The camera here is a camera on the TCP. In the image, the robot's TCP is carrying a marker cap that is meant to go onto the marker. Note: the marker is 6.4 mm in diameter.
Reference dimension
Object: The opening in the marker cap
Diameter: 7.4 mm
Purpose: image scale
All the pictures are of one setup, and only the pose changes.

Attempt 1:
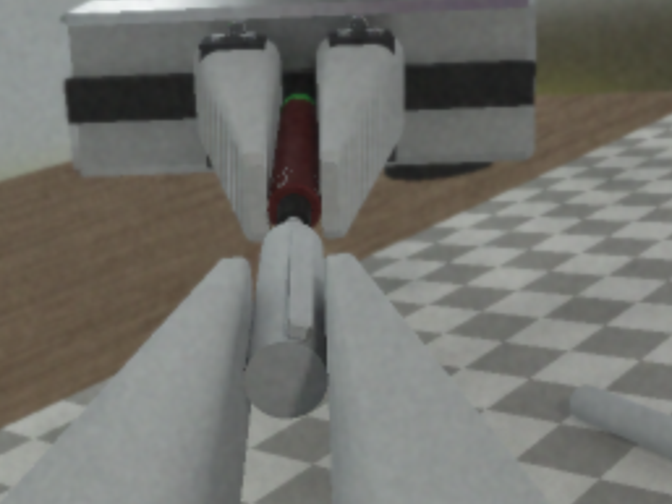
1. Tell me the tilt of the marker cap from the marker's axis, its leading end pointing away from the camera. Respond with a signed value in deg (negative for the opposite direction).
0

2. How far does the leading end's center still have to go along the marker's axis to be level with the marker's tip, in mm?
8.0 mm

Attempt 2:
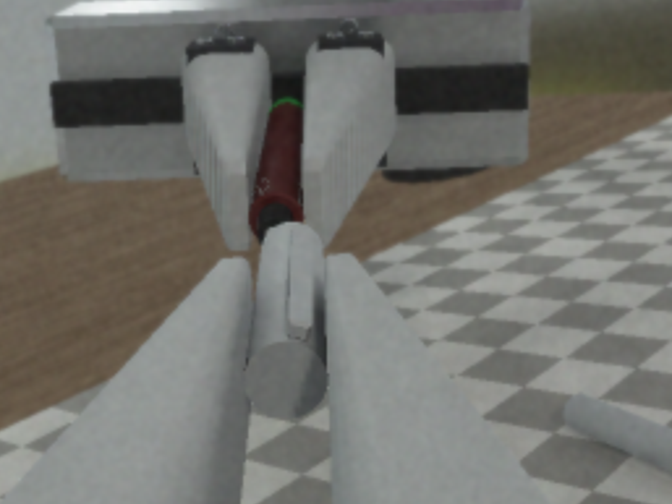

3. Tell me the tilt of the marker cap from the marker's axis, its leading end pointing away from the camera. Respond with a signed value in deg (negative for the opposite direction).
0

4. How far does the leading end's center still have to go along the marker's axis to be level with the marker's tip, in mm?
2.5 mm
